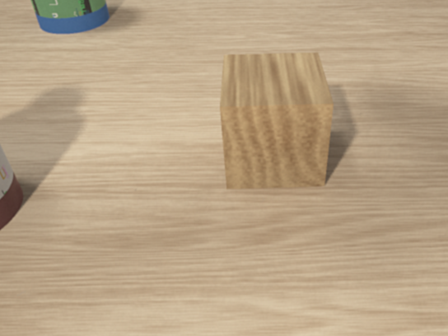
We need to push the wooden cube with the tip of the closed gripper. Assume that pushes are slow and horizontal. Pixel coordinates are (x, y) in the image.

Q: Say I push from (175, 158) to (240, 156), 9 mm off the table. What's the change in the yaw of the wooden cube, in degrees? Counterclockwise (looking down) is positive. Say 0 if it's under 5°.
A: 21
